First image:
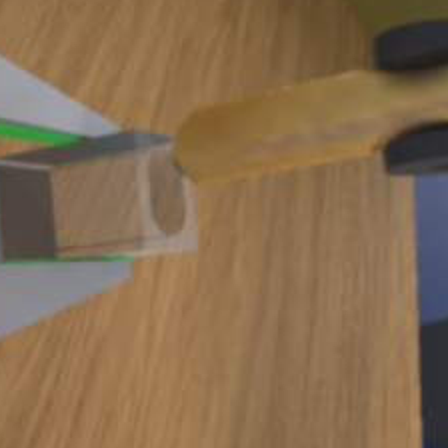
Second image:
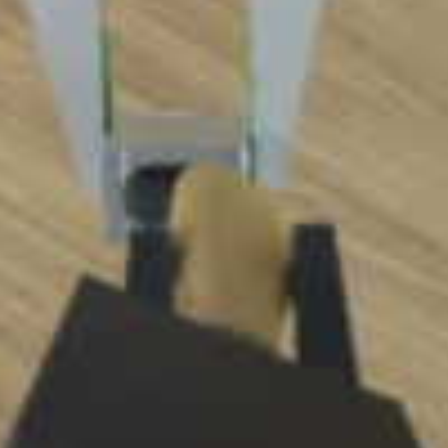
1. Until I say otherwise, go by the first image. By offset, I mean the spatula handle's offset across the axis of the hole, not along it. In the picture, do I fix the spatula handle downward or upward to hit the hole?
Fix it downward in the picture.
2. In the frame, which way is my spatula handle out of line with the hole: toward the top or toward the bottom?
top
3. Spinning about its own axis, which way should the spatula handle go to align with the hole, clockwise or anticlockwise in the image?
It should go anticlockwise.
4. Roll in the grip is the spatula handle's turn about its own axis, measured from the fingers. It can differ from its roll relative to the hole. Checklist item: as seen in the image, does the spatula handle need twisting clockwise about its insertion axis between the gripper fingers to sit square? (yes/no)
No
